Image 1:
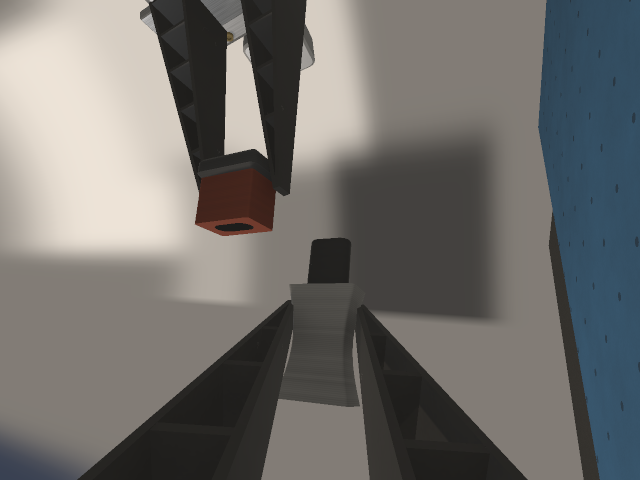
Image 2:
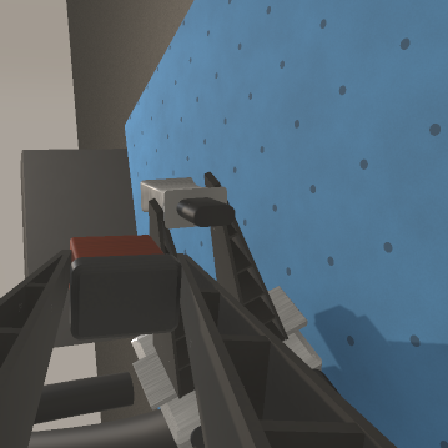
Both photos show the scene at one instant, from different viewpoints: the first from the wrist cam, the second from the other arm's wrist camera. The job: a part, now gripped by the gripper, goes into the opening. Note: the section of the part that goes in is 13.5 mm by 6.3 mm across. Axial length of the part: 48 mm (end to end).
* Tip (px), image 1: [331, 241]
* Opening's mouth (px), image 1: [234, 227]
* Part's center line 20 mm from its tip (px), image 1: [326, 302]
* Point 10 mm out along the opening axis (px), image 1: [230, 256]
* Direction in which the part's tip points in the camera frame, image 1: [0.09, -0.93, 0.37]
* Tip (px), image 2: [215, 216]
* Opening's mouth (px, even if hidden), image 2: [110, 262]
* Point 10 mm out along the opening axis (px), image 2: [104, 249]
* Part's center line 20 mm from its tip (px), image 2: [191, 205]
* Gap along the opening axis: 4.6 mm
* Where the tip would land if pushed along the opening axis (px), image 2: [221, 220]
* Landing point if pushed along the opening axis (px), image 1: [331, 228]
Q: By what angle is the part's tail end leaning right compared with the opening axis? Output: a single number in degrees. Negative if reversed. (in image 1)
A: -3
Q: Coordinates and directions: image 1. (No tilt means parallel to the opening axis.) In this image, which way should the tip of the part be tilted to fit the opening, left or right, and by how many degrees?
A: Left, 3 degrees
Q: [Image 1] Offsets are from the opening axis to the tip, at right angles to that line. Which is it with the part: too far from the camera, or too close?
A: Too close to the camera, 7.7 mm.
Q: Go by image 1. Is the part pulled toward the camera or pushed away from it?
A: pulled
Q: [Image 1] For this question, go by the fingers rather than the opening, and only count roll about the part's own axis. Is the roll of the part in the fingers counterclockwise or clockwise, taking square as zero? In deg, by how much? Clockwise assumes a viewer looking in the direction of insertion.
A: 22° counterclockwise
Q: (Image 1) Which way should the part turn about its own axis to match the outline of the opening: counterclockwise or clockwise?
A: Counterclockwise
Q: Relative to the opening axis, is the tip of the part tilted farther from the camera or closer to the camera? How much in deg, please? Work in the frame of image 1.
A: 5° farther
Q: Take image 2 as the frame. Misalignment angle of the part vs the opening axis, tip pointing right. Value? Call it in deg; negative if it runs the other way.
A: 0
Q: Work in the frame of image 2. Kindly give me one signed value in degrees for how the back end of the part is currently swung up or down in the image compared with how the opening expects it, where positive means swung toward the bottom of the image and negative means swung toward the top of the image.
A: +6°
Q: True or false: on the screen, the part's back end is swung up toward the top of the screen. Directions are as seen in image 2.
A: False
